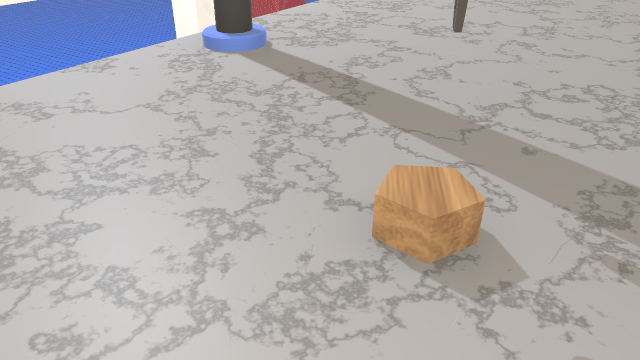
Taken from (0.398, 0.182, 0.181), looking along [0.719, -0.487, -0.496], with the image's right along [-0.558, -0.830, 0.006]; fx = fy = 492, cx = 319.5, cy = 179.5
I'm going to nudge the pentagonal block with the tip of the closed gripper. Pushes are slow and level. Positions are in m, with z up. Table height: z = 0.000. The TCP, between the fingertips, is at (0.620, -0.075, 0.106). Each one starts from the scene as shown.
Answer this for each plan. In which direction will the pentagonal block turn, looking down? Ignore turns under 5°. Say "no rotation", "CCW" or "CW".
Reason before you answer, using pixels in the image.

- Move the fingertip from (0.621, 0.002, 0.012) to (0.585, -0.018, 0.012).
Center of mass: (425, 209)
Path: (355, 187) to (414, 202)
Looking along the push, its line passes 0.010 m left of the center of mass.
Pushing on the left turns it clockwise.
Answer: CW

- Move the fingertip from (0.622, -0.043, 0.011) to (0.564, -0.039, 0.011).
Center of mass: (425, 209)
Path: (404, 170) to (462, 208)
Looking along the push, its line passes 0.026 m left of the center of mass.
Pushing on the left turns it clockwise.
Answer: CW
